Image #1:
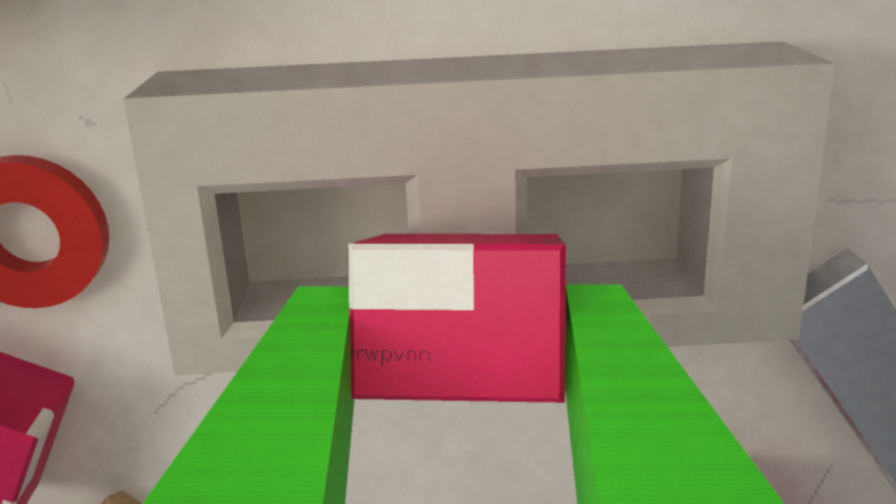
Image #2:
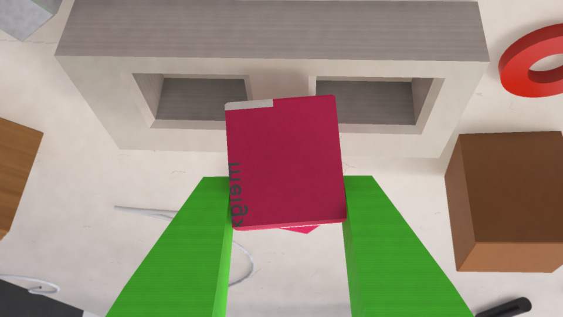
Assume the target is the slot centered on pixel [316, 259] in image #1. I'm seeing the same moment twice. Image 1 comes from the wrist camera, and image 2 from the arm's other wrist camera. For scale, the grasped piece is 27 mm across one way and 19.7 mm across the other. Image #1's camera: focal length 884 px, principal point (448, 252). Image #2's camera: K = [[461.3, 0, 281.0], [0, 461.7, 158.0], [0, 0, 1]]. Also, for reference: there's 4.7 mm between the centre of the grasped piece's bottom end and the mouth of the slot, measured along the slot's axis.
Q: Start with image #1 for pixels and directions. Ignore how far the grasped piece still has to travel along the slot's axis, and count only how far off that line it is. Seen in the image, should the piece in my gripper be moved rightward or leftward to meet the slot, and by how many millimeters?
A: Leftward, 24.7 mm

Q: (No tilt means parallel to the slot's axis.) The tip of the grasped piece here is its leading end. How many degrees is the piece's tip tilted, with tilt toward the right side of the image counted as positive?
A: 8°

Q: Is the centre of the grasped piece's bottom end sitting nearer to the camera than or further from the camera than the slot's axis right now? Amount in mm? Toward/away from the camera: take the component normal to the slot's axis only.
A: further, 3.4 mm

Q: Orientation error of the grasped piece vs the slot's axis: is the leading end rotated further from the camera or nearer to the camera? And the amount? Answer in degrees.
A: further, 19°

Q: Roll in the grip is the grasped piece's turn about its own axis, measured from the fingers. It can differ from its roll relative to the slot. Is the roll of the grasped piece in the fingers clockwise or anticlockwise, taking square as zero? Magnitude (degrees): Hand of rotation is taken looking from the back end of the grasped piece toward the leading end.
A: 0°

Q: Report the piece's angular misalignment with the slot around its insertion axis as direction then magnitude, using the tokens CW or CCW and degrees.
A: CW 2
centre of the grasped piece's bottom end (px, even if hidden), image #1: (470, 295)
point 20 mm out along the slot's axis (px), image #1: (303, 316)
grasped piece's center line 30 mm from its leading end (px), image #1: (456, 322)
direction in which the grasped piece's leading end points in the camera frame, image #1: [0.08, -0.06, 0.99]
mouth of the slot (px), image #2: (369, 107)
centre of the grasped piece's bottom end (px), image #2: (280, 108)
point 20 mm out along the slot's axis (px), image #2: (372, 172)
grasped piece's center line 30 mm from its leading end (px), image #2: (289, 222)
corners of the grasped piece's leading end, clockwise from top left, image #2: (227, 102), (331, 94), (325, 113), (235, 120)
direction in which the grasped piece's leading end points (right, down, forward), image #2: [-0.08, -0.98, 0.16]
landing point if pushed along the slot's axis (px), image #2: (281, 93)
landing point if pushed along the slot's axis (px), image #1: (468, 282)
